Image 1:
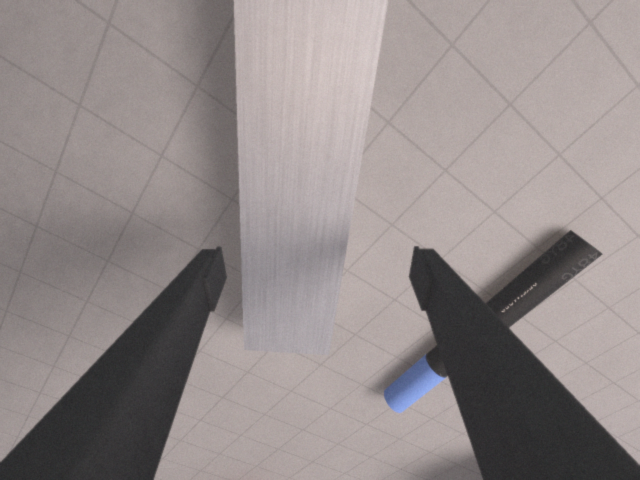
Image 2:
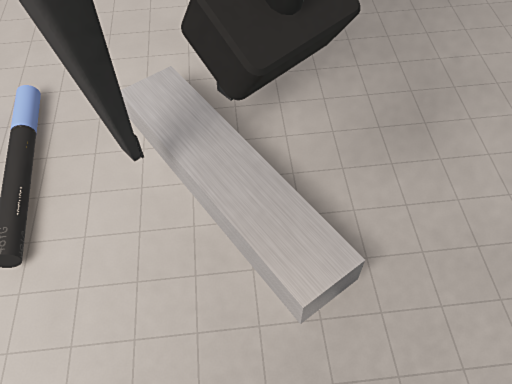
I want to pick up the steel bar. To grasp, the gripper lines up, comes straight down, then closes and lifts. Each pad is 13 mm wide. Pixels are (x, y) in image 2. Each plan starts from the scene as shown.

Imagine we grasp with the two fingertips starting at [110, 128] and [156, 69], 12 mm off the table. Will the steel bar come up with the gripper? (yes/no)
no

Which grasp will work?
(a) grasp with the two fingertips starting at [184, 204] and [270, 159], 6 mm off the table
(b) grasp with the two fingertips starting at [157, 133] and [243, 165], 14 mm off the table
(a)

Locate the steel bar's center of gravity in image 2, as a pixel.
[226, 175]
